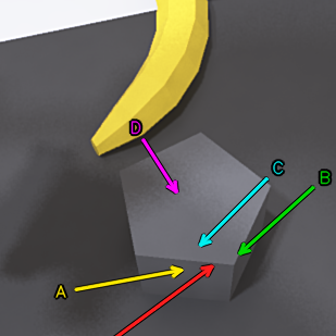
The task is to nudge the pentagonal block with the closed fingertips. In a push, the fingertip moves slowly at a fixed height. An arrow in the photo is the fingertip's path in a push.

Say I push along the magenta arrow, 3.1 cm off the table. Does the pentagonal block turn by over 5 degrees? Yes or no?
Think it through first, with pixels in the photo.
The push goes from (143, 140) to (176, 191).
In the photo, it goes mostly down.
The center of mass is at (192, 223). Projected to the push's height, it's at (192, 214).
The push's line passes through the center of mass.
Pushing down, through the center of mass, slides it with almost no turn.
Answer: No
